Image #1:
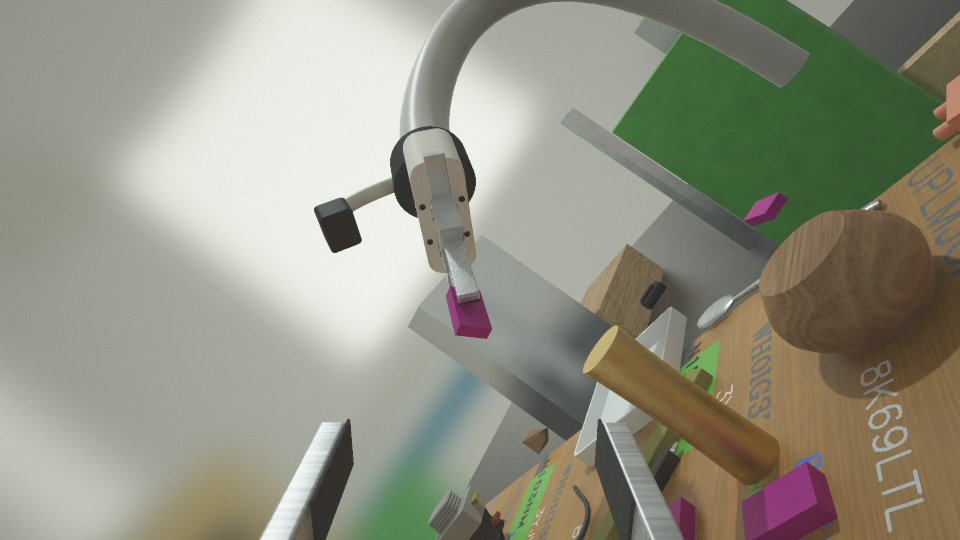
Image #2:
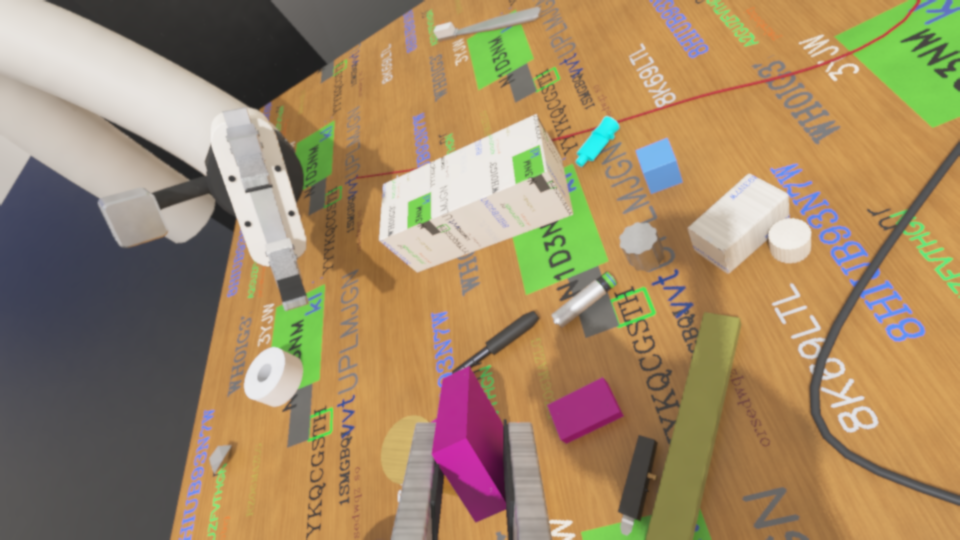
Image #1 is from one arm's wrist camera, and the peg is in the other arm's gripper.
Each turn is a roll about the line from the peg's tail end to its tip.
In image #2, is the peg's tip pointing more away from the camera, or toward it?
Away
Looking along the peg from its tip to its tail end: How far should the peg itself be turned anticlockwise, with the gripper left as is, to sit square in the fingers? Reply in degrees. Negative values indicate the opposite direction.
28
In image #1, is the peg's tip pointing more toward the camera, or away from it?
Toward
